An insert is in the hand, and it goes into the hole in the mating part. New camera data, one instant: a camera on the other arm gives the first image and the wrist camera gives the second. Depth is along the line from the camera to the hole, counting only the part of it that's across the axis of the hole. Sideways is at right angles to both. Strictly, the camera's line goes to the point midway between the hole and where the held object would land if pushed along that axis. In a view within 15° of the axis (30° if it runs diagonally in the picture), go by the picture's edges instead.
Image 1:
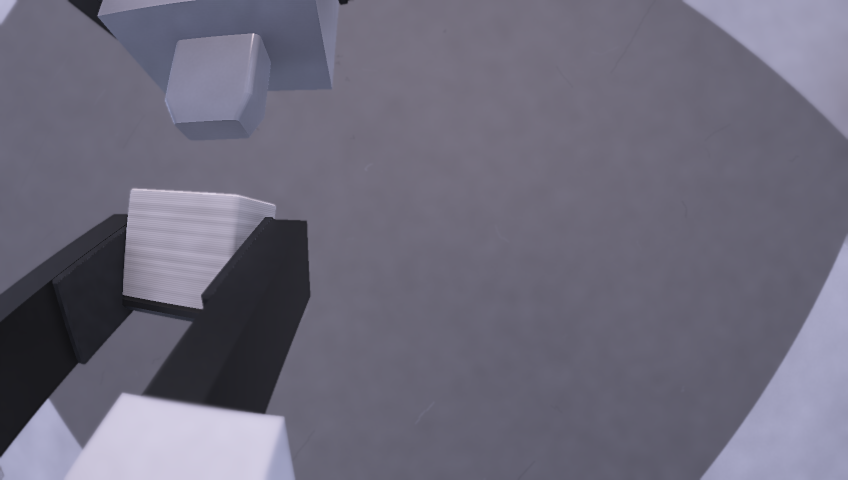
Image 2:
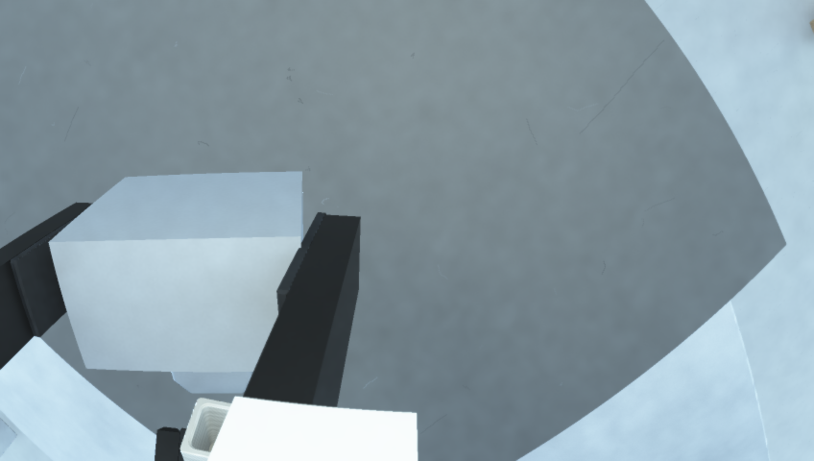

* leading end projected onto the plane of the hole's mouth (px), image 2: x=224, y=413
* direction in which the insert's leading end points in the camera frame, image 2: [-0.06, 0.92, 0.39]
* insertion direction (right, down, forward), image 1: [-0.09, 1.00, 0.00]
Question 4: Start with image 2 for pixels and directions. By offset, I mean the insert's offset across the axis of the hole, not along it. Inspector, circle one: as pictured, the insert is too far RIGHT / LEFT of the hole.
Left
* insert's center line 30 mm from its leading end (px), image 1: x=229, y=29
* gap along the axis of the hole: 0.0167 m
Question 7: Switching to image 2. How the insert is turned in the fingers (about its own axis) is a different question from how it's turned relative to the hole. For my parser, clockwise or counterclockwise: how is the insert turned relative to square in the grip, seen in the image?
counterclockwise
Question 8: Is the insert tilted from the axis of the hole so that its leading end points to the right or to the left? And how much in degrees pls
right, 3°
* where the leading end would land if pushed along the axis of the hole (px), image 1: x=203, y=198
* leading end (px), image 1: x=212, y=130
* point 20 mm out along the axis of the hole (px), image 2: x=225, y=390
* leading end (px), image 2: x=218, y=379
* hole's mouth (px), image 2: x=231, y=431
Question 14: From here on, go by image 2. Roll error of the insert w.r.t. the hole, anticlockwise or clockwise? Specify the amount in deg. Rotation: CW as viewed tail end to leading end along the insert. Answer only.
anticlockwise, 9°
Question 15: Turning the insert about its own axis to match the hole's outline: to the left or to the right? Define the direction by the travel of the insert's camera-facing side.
left
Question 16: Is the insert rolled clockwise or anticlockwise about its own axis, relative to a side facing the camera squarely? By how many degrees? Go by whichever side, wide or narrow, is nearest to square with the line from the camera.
clockwise, 15°
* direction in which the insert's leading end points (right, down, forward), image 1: [0.01, 0.99, -0.14]
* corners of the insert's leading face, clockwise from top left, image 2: x=194, y=366, x=248, y=366, x=245, y=393, x=187, y=393
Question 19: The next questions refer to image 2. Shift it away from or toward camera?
Toward
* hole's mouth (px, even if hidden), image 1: x=204, y=196
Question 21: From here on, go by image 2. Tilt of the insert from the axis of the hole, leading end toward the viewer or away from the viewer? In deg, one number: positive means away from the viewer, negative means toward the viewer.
-9
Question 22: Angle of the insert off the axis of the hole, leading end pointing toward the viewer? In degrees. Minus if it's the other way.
9
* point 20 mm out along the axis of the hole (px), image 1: x=216, y=110
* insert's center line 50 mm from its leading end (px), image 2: x=192, y=215
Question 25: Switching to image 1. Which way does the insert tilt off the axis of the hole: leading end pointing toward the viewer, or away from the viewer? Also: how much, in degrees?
toward, 10°
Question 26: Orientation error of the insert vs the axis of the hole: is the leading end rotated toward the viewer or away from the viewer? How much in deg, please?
toward, 10°
